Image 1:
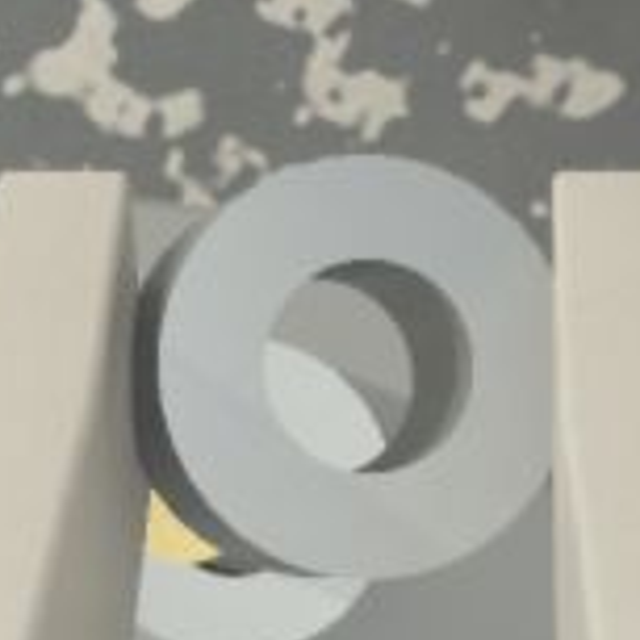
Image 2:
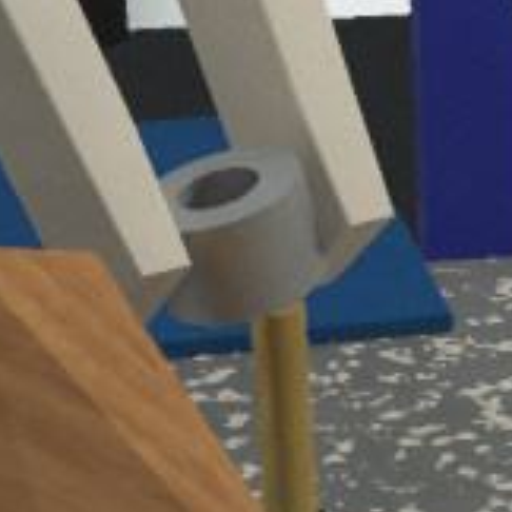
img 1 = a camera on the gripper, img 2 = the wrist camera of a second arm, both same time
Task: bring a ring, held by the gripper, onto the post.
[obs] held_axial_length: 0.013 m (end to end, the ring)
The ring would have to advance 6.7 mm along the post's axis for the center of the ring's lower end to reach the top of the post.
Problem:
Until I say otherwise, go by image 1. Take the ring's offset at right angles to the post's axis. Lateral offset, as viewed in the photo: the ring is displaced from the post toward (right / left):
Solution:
Right
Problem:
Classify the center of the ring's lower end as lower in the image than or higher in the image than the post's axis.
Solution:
Higher
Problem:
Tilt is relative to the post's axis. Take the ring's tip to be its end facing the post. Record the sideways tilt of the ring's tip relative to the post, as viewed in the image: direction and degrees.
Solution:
Left, 14°
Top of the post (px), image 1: (184, 496)
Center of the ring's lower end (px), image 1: (315, 378)
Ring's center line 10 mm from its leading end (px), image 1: (354, 369)
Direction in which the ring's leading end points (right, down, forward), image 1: [-0.25, 0.08, 0.97]
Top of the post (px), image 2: (277, 305)
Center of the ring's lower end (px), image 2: (247, 282)
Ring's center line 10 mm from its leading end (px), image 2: (225, 213)
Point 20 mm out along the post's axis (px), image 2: (267, 158)
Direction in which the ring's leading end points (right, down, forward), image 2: [0.25, 0.83, 0.51]
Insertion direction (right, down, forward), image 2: [0.05, 0.92, 0.39]
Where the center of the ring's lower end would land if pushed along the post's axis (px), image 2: (251, 332)
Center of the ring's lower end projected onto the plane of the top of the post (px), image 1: (321, 382)
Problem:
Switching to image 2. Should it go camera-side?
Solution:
No.
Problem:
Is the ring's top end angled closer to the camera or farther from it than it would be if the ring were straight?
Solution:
It's angled closer to the camera.
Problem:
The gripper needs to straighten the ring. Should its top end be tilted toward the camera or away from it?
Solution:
away
